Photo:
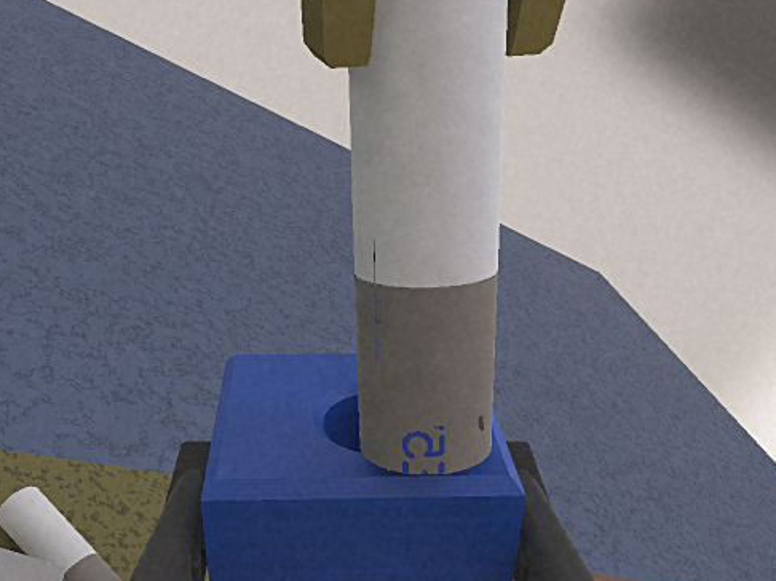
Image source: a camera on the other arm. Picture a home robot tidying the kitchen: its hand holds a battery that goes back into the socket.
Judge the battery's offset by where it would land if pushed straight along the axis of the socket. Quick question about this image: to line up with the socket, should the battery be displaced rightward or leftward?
It should be displaced leftward.

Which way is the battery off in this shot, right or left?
It's off to the right.

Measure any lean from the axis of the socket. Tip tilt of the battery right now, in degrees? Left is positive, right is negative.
-3°

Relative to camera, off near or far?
Near

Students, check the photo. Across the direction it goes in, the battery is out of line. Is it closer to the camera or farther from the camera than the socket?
Closer

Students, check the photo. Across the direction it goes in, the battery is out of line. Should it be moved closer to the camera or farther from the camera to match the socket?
Farther

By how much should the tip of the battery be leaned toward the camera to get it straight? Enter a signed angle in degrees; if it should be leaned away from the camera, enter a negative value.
-8°
